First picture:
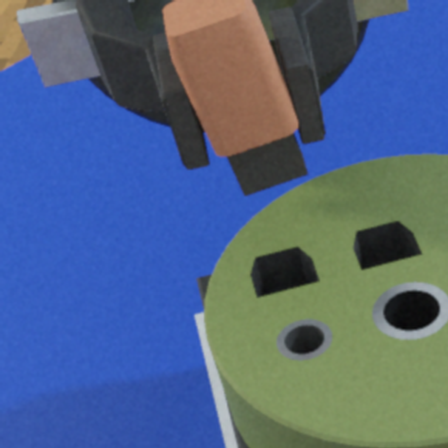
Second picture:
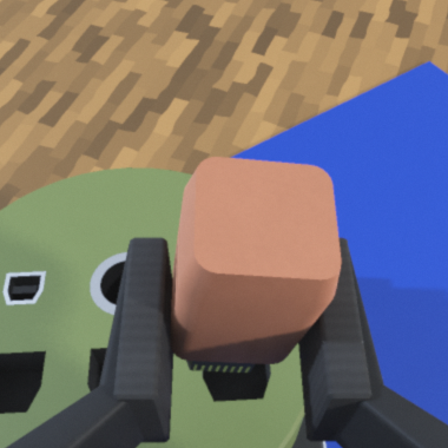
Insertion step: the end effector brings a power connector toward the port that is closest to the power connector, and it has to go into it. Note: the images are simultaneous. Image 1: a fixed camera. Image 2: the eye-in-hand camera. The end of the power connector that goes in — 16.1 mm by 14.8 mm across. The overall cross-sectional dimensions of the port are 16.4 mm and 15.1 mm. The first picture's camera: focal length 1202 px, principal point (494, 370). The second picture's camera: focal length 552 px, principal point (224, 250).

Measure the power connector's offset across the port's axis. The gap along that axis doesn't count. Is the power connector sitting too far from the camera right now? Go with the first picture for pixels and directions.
Yes
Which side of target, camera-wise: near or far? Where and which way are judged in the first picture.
Far.
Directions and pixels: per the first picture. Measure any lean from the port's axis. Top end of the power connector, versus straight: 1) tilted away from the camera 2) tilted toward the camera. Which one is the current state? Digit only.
1
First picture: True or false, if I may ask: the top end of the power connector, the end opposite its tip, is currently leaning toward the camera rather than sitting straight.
False
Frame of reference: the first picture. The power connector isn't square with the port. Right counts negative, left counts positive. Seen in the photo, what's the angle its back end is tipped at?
8°
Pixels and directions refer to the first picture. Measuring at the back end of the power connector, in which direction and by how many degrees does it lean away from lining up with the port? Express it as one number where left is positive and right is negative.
+8°
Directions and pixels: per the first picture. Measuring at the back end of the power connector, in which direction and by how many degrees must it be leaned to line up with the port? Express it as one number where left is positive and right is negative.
-8°
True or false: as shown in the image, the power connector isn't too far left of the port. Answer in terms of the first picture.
True
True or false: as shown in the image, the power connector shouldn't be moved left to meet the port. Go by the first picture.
False
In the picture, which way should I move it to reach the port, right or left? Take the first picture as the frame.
left
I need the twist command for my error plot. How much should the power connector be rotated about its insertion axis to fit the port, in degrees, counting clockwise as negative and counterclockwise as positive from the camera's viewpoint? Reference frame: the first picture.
3°
